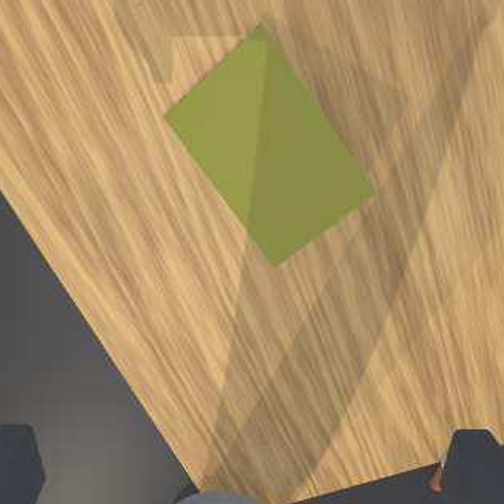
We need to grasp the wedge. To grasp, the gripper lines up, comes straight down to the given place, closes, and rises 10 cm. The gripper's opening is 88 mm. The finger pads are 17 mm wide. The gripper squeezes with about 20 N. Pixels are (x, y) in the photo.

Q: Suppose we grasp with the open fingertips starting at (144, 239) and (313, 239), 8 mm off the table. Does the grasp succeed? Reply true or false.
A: false
